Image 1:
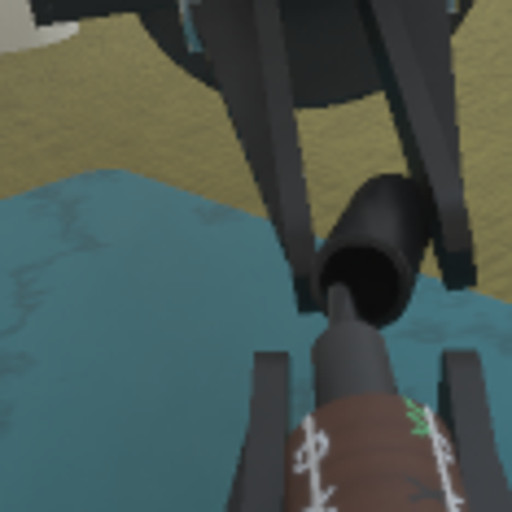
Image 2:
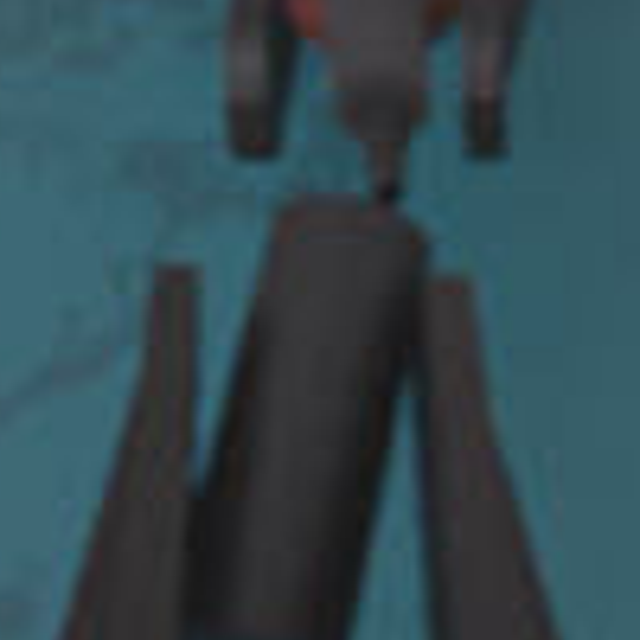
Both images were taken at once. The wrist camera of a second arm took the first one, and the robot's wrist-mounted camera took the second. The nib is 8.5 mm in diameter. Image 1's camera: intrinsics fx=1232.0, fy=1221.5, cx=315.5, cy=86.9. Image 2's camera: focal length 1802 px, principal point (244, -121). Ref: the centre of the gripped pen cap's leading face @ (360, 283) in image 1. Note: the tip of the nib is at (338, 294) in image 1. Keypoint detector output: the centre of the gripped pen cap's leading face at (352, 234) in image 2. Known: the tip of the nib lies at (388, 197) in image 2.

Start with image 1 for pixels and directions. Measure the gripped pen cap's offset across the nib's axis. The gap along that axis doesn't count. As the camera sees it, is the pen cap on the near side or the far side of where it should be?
the far side

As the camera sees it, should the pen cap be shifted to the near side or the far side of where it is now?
the near side

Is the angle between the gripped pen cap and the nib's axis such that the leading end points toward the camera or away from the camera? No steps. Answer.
toward

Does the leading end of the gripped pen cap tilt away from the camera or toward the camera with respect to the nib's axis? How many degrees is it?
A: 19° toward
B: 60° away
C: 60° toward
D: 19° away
A

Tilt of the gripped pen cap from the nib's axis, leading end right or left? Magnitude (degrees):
left, 12°

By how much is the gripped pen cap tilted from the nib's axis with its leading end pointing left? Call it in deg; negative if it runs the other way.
12
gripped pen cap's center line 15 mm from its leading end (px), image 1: (377, 245)
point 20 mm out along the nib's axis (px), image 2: (402, 415)
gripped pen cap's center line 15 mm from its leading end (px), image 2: (304, 434)
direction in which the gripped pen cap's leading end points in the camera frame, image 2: [0.25, -0.75, 0.62]
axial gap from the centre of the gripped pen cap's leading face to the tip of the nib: 0.3 cm
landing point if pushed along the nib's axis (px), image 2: (351, 207)
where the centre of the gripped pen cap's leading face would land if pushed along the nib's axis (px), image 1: (363, 298)
